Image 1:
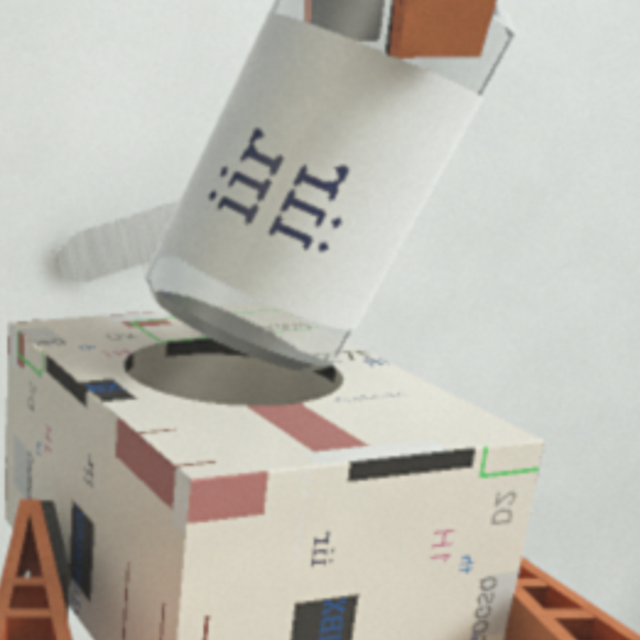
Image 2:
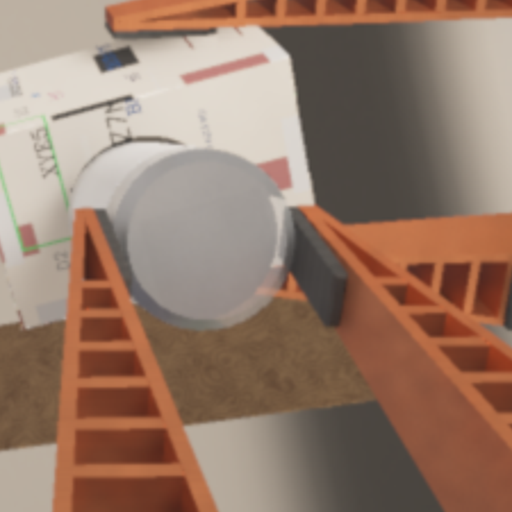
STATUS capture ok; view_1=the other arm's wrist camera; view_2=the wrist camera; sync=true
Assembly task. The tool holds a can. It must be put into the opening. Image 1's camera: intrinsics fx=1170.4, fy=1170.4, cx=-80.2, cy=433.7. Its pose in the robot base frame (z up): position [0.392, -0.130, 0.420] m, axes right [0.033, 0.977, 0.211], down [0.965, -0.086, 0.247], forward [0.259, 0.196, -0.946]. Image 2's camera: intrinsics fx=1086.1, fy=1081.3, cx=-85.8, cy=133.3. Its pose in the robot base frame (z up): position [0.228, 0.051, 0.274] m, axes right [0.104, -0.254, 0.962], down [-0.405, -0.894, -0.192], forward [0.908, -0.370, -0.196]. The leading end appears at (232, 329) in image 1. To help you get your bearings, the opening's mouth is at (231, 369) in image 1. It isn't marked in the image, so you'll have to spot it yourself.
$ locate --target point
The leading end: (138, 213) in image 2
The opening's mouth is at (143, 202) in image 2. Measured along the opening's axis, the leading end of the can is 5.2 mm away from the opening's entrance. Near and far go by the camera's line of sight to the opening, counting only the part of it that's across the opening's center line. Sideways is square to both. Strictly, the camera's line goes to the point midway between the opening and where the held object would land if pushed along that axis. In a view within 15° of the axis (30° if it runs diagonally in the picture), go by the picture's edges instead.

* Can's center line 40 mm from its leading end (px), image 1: (376, 48)
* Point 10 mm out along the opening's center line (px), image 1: (237, 299)
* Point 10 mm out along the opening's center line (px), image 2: (153, 225)
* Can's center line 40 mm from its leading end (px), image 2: (191, 234)
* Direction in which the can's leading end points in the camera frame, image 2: [-0.01, -0.01, 1.00]
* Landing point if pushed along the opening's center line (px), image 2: (133, 201)
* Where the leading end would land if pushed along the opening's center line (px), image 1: (229, 365)

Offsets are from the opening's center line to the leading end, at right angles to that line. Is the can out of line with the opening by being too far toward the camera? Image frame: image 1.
No

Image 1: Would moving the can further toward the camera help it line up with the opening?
Yes

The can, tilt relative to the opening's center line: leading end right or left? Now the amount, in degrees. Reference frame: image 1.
Left, 21°

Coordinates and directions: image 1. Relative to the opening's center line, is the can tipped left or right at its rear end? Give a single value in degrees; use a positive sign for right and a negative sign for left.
+21

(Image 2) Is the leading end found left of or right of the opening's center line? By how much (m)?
Left, 0.0017 m

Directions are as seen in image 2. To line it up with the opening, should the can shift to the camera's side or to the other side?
the other side
